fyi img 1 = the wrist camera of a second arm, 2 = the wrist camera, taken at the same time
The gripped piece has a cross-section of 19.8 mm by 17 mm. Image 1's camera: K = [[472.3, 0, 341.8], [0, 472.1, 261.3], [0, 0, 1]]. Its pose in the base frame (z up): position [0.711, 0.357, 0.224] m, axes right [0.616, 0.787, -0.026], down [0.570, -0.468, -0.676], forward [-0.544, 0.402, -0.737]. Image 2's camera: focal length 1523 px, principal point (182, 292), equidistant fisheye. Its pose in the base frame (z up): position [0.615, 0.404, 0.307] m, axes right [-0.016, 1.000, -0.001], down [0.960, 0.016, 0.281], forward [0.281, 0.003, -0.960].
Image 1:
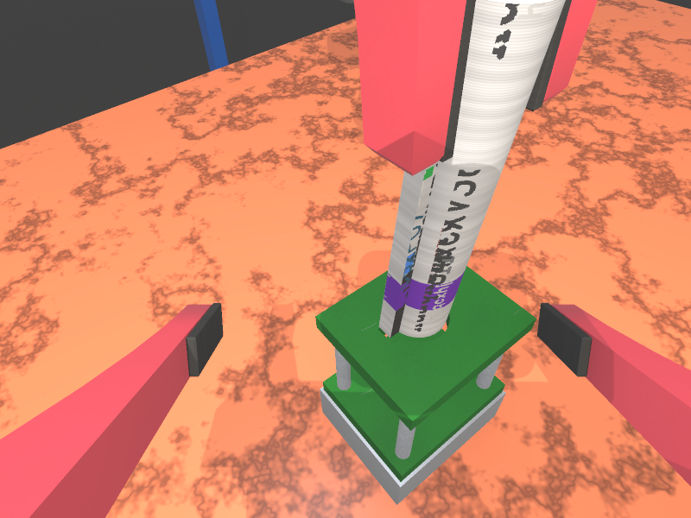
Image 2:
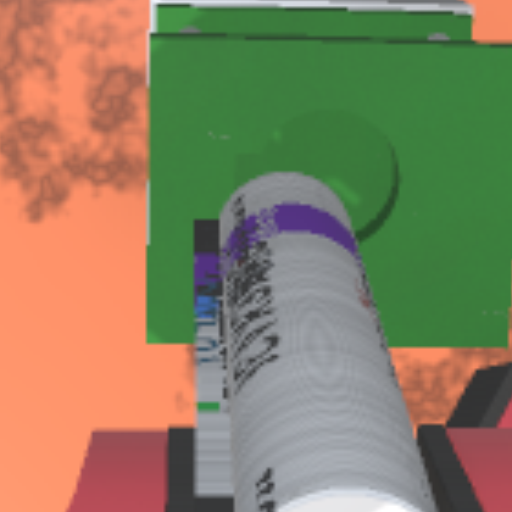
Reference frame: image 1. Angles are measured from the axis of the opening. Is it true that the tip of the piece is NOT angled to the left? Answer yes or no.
no

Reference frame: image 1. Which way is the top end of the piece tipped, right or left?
It's tipped right.

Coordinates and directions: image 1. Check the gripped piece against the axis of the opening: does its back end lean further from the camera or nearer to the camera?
nearer

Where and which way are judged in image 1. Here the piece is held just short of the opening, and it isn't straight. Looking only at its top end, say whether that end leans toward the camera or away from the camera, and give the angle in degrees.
Toward the camera, 3°

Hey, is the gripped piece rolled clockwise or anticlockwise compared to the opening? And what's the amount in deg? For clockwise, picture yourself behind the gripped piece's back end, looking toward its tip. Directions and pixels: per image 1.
anticlockwise, 1 degree

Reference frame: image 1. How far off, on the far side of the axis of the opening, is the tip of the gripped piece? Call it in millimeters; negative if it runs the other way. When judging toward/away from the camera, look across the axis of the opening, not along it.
-8

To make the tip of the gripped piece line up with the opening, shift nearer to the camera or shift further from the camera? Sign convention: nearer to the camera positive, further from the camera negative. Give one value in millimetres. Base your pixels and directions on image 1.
-8

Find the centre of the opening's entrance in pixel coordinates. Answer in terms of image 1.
(416, 314)

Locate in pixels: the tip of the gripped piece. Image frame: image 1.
(415, 310)

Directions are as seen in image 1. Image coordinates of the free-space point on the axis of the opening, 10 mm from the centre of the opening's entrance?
(420, 293)

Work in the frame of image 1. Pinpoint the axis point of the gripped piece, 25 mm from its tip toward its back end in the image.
(431, 250)

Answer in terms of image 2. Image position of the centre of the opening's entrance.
(327, 180)

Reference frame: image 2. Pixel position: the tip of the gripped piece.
(283, 235)

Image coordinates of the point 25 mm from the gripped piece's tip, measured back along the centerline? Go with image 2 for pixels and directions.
(296, 308)

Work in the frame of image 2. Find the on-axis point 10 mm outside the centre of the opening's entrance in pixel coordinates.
(335, 197)

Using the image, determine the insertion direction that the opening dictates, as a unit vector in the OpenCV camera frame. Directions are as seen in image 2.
[0.00, -0.28, 0.96]

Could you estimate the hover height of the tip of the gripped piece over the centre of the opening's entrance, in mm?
12 mm

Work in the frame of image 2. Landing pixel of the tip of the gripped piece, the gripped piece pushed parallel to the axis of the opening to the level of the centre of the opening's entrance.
(277, 212)

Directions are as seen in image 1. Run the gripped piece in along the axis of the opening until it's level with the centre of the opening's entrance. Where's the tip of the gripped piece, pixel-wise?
(411, 336)
